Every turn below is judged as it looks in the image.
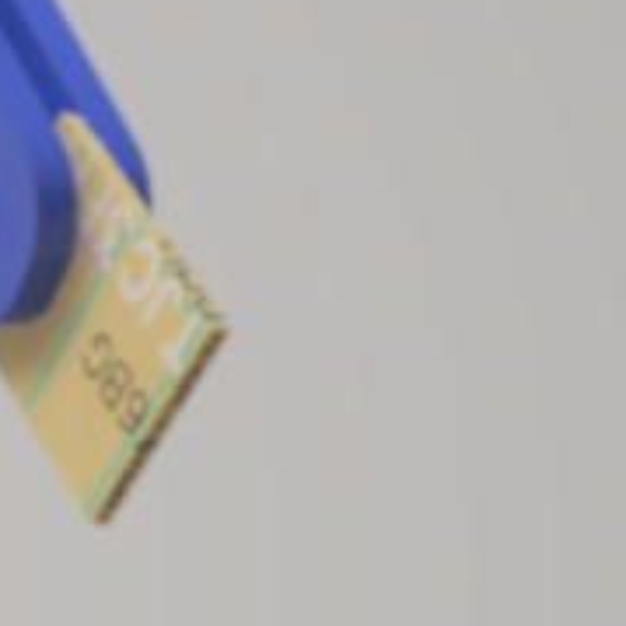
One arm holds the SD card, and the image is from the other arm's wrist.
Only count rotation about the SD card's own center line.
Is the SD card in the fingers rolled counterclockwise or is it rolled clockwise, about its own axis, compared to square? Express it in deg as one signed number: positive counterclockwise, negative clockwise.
-5

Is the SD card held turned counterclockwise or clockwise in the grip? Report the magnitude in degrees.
clockwise, 5°
